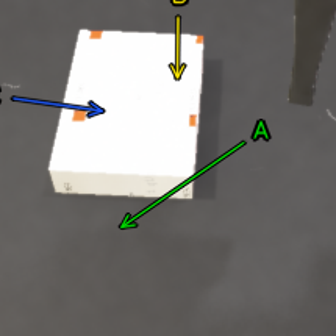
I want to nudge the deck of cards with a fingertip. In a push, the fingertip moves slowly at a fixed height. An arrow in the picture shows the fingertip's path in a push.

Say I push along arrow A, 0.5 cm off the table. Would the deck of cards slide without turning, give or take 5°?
No
